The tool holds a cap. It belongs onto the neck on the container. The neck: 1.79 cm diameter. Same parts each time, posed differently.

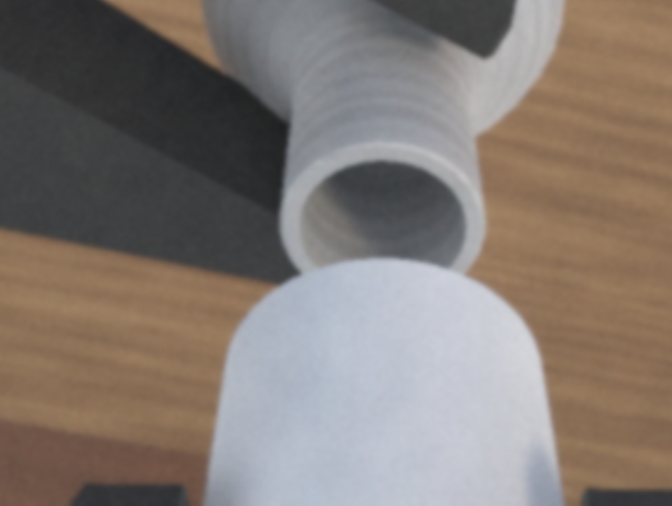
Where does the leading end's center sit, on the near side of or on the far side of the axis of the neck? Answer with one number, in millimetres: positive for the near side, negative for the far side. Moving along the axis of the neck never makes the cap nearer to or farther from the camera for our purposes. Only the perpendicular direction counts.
0
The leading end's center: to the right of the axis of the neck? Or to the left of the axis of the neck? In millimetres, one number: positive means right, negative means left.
0
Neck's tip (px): [382, 228]
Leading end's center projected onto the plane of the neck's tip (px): [382, 228]
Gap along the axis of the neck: 17 mm

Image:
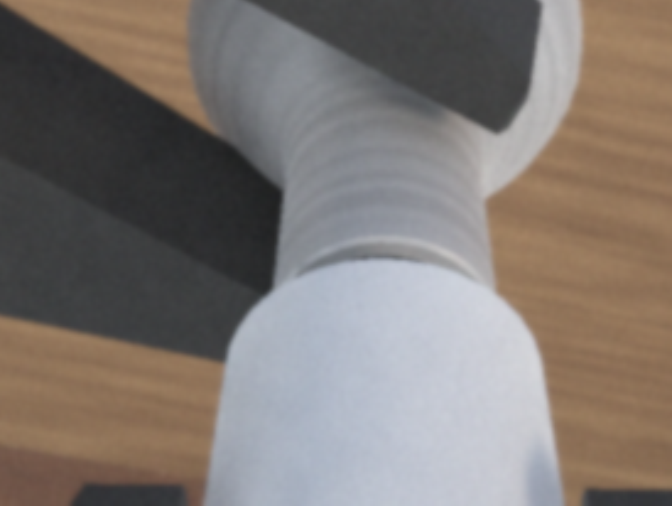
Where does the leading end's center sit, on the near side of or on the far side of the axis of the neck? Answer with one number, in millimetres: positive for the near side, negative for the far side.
0
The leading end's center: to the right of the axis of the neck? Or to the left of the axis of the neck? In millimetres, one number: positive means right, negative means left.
0
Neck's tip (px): [384, 329]
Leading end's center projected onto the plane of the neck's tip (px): [383, 329]
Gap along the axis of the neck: 5 mm

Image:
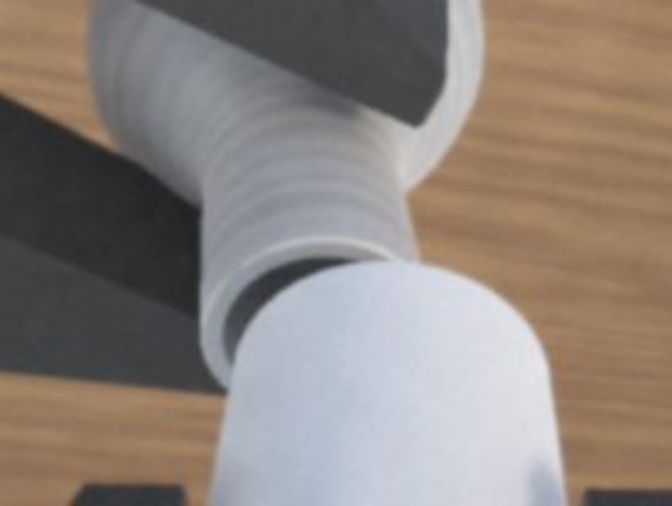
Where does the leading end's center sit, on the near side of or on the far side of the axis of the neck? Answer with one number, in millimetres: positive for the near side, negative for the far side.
-2
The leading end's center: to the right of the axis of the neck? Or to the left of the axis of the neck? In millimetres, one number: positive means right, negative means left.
5
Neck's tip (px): [317, 332]
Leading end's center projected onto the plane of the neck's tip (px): [381, 338]
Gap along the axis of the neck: 5 mm

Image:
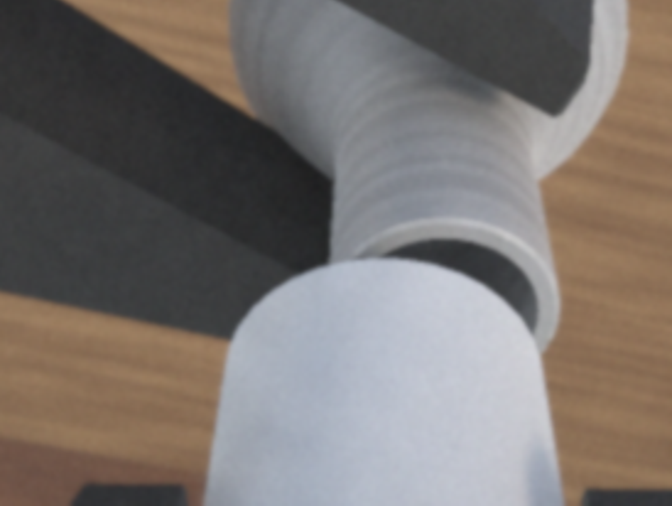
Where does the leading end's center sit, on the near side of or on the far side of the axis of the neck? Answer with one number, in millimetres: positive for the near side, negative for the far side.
-2
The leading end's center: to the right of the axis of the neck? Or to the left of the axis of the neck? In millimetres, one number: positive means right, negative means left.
-5
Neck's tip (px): [443, 313]
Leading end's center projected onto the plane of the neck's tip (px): [383, 330]
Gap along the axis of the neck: 5 mm

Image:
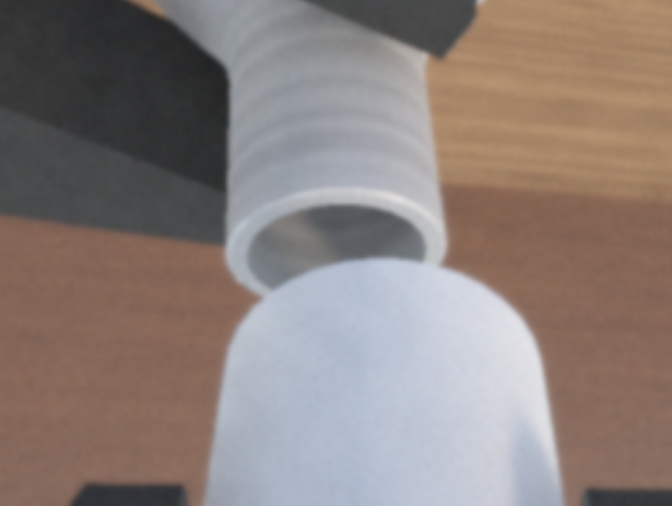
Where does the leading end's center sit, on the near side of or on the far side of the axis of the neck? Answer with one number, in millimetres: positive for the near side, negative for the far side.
1
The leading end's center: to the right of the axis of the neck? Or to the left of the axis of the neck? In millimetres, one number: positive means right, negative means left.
3
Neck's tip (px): [336, 255]
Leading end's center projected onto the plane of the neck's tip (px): [373, 249]
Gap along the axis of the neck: 11 mm

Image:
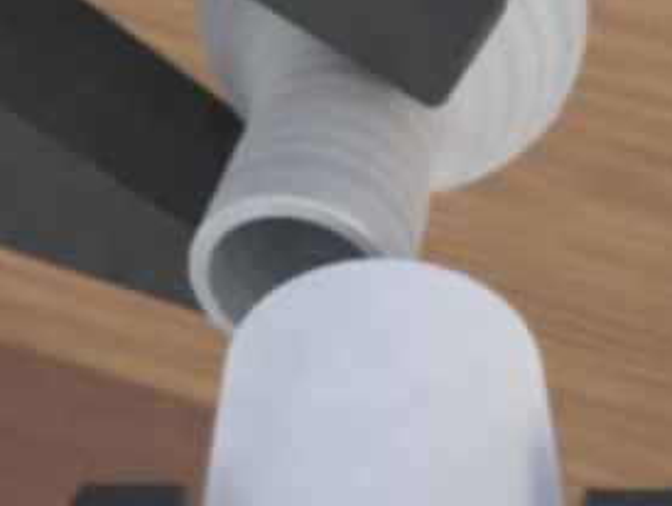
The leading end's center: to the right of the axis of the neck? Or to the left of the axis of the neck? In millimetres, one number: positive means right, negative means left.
8
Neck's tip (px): [295, 288]
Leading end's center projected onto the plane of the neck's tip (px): [397, 314]
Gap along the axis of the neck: 7 mm
